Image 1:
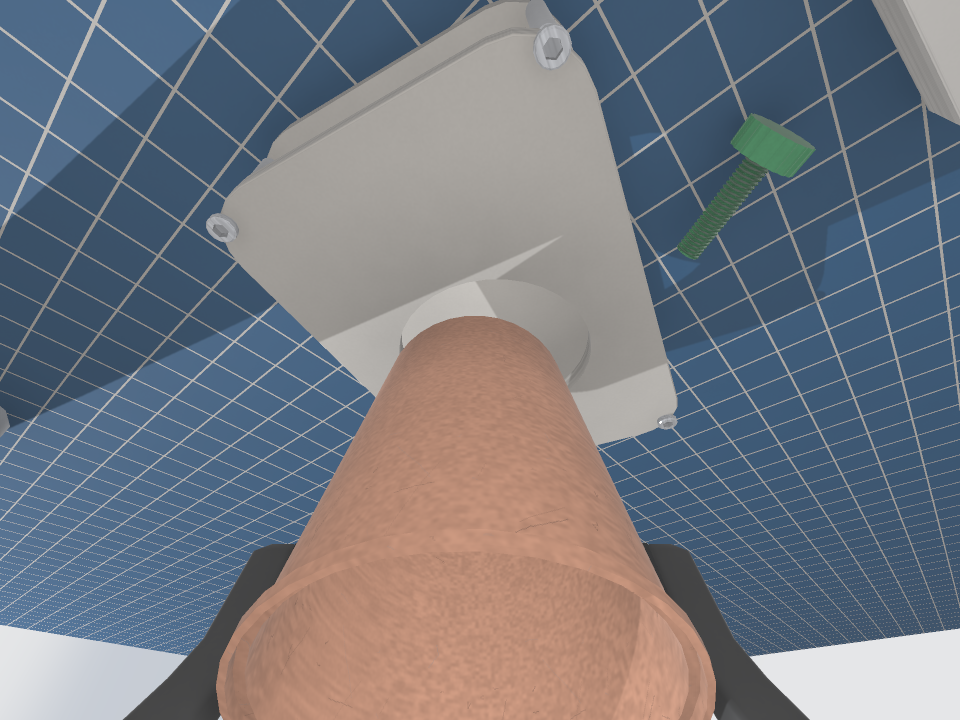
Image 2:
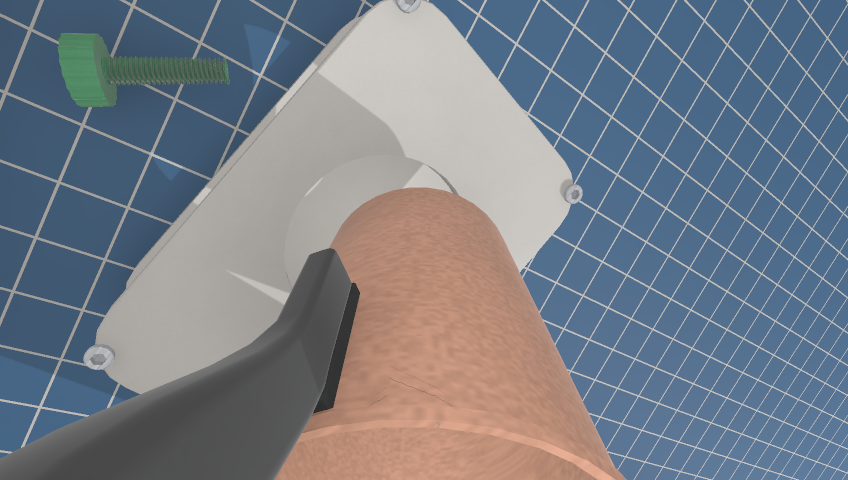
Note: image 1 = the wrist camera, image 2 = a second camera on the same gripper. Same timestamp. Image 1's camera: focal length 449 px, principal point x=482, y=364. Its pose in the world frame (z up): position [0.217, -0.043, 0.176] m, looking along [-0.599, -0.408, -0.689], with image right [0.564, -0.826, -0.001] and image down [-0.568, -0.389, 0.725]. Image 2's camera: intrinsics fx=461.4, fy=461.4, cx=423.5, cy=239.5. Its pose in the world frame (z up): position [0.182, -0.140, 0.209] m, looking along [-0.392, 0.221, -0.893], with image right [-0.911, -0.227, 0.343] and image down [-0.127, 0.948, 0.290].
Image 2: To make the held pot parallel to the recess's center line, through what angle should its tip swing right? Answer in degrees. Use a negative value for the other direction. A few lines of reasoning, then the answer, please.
Tip at x=418, y=273
50 mm back along its center line: x=416, y=399
If it were straight, that would be at x=504, y=363
The difference has a component of 82.0 px left
At about 4.81 px/mm, that's 82.0 / 4.81 = 17.0 mm
Its back end leans asin(17.0 / 50) = 20° that way, so its tip points right
Final answer: -20
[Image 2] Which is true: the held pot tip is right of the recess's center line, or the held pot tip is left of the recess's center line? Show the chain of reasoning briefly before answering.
Tip at x=418, y=273, recess at x=383, y=251
Gap along the axis ≈ 12.0 mm
Pushed straight in, it lands at x=406, y=259
Its miss has a component of 22.3 px right
Scale that way ≈ 3.1 px/mm
Offset = 22.3 / 3.1 = 7.2 mm
Final answer: right
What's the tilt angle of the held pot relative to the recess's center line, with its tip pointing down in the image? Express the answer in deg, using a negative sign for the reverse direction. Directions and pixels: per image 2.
-7
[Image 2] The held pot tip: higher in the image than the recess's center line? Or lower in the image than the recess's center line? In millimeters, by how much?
lower, 3.7 mm
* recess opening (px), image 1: x=495, y=357
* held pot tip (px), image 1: x=475, y=398
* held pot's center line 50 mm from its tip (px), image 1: x=472, y=522
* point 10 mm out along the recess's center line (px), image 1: x=495, y=381
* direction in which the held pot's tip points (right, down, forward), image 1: [0.00, -0.43, 0.90]
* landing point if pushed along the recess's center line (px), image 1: x=476, y=369
